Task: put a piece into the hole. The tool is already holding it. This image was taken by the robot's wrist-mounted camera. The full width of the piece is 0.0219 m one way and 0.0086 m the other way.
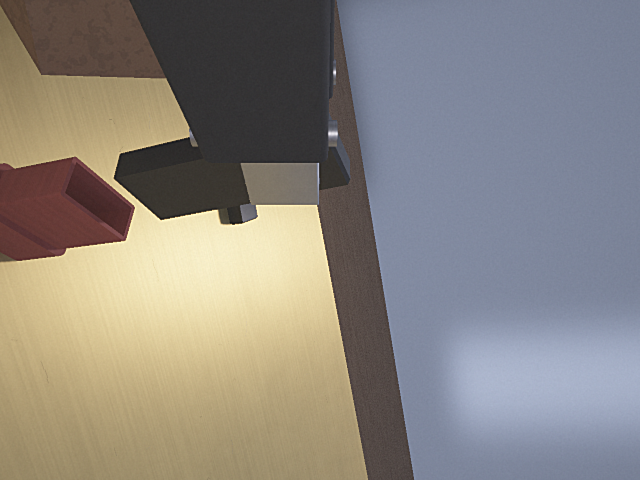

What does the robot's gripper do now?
Tilt the piece's rear end 2.3 degrees toward the bottom of the picture and 2.5 degrees nearer to the camera, pivoting on its tip. Shift the piece 1.6 mm toward the bottom of the picture and 7.4 mm nearer to the camera. Then guide it straight in.
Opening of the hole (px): (101, 201)
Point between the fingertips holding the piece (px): (286, 167)
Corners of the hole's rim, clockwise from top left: (76, 161), (131, 208), (123, 236), (65, 192)
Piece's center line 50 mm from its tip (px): (300, 154)
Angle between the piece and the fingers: 72.1 degrees
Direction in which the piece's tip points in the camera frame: [-0.95, 0.15, 0.27]
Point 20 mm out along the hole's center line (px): (161, 191)
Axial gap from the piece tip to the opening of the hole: 7.3 mm
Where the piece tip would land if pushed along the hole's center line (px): (117, 192)
